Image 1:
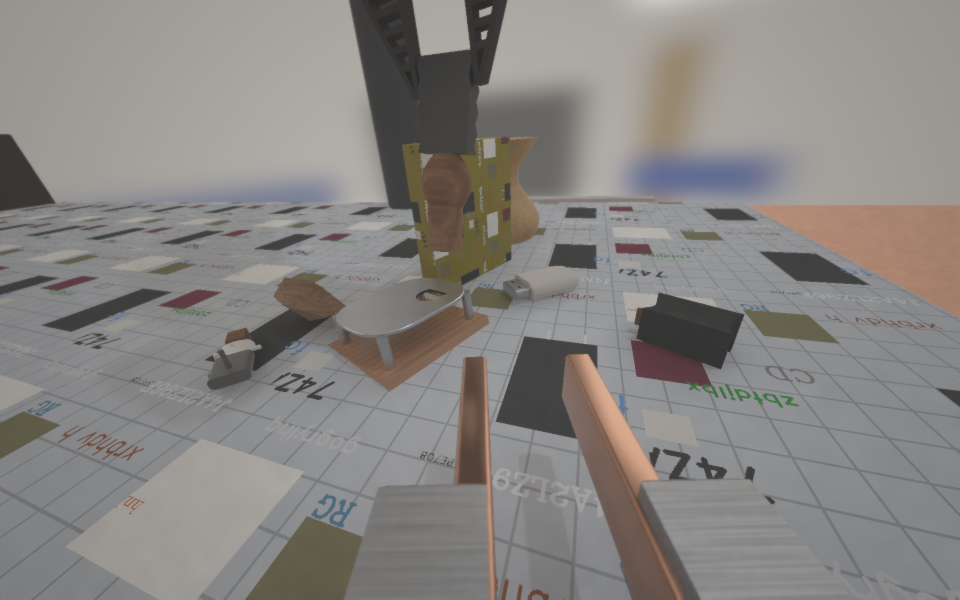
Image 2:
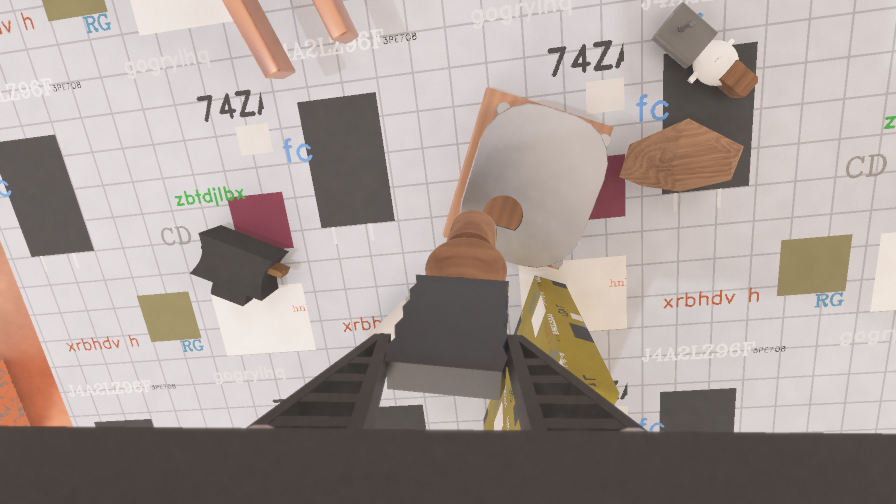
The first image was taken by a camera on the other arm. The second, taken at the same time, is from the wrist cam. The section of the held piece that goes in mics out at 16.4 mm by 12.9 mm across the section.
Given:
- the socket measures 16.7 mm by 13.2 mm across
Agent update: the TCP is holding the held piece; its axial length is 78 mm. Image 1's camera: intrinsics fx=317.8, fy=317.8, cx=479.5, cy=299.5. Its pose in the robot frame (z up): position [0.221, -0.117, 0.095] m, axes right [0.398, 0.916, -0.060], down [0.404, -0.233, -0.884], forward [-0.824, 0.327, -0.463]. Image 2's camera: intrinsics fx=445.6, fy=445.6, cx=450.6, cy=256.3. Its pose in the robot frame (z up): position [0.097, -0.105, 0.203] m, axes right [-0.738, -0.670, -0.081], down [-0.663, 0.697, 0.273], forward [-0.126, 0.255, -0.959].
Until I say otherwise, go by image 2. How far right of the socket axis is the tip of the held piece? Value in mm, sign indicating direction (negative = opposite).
-13.0
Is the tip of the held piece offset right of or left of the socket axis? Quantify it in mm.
Left, 13.0 mm
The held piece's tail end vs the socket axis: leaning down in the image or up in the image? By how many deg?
Down, 9 degrees
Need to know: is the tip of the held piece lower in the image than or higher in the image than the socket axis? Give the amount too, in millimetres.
Lower, 0.3 mm
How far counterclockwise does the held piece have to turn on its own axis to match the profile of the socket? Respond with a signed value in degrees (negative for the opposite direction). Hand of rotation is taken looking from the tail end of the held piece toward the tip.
-15
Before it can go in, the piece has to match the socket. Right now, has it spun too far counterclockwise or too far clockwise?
counterclockwise
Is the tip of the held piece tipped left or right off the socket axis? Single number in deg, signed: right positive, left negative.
7
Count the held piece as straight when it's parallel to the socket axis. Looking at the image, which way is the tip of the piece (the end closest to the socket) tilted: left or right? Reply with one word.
right
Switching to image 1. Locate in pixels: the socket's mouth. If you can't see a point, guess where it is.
(431, 294)
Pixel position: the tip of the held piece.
(444, 248)
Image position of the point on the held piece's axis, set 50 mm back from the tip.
(447, 134)
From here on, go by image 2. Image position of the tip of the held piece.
(474, 230)
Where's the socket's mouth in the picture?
(502, 215)
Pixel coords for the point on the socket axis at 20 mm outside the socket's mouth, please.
(508, 226)
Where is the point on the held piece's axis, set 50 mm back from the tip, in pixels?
(458, 305)
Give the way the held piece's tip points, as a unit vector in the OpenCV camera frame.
[0.13, -0.44, 0.89]
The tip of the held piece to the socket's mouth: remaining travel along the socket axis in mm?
25.0 mm
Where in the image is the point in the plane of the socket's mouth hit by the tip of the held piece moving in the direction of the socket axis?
(471, 216)
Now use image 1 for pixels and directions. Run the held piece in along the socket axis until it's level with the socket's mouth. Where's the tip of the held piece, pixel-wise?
(452, 295)
